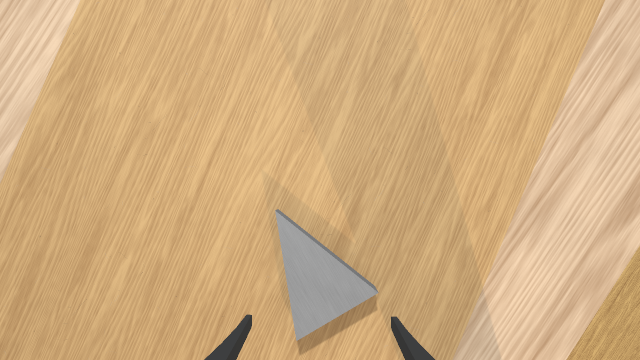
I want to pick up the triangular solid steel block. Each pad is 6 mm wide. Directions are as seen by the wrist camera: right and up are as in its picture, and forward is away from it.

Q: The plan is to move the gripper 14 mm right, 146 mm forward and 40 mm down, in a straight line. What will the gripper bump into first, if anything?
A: The triangular solid steel block

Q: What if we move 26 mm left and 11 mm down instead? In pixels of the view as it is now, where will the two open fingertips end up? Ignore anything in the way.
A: [191, 346] and [329, 348]

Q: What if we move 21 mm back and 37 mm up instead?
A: [239, 243] and [404, 245]

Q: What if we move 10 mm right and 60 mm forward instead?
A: [289, 276] and [384, 277]

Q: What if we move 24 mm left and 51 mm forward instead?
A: [231, 280] and [331, 281]
